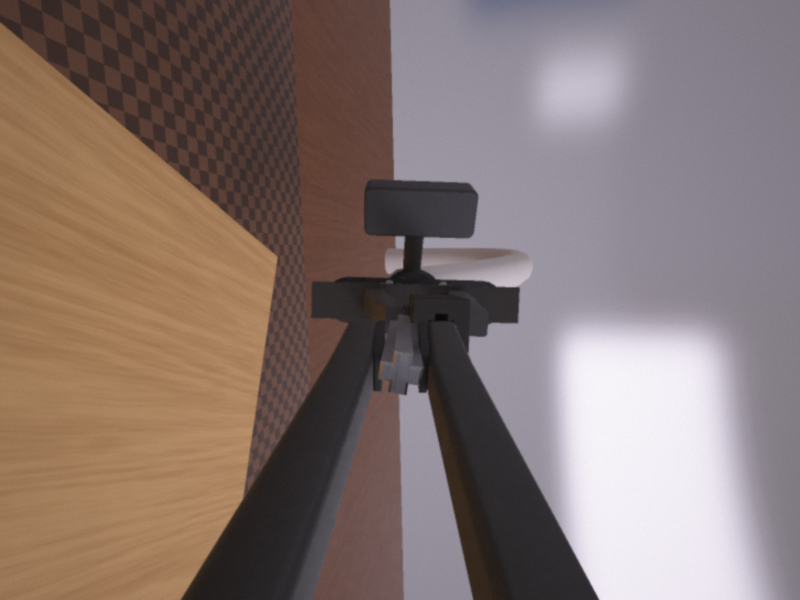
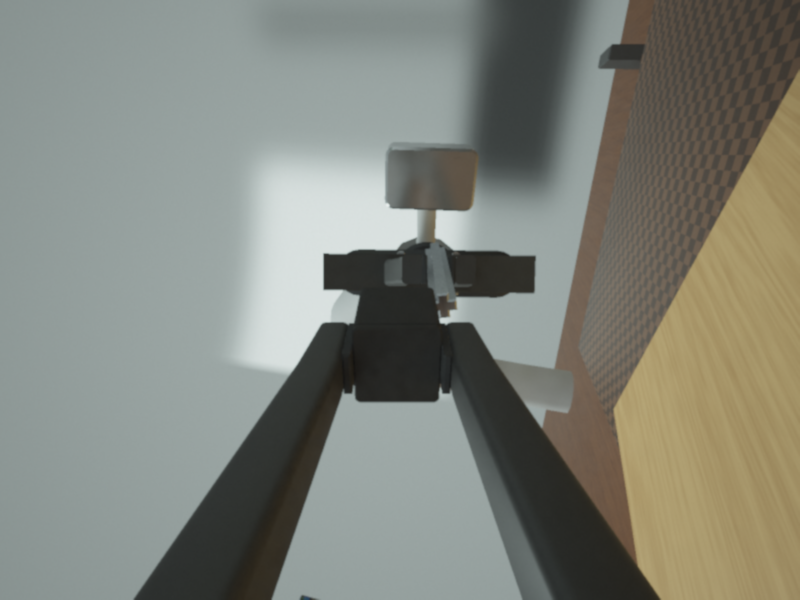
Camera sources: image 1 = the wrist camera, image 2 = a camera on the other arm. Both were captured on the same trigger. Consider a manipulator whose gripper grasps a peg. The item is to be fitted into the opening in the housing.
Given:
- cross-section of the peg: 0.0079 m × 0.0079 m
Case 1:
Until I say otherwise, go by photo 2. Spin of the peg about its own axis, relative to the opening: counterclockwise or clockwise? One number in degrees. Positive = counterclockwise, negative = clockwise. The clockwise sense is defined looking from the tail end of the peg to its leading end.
-7
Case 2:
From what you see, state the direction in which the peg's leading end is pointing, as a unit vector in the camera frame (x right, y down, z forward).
[-0.04, 0.38, -0.92]
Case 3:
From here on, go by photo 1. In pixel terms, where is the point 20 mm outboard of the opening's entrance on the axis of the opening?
(449, 335)
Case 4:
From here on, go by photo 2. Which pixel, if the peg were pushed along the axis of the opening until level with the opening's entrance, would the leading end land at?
(446, 318)
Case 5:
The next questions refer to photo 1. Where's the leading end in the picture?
(402, 326)
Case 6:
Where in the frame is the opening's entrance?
(441, 326)
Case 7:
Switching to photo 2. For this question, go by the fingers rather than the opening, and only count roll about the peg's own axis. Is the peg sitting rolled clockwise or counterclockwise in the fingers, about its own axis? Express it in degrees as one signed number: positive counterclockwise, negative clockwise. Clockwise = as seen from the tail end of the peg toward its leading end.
-7
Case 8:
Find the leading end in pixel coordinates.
(443, 306)
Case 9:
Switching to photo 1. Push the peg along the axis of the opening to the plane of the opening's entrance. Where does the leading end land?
(401, 324)
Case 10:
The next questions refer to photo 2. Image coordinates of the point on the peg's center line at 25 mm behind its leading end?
(439, 278)
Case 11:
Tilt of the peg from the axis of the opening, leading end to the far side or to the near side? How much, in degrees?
2° to the near side
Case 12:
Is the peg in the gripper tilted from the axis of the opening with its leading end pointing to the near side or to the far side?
near side
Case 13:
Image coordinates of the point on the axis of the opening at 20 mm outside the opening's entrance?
(397, 292)
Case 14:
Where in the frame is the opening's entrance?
(397, 320)
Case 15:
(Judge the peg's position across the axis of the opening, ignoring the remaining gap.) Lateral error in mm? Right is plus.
13.5 mm
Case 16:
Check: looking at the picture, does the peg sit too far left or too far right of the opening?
Too far right
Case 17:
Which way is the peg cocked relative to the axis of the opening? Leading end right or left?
left
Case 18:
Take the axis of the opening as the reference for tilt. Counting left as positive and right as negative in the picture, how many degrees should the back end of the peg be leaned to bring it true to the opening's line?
2°
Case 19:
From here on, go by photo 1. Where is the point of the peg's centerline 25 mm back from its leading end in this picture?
(401, 340)
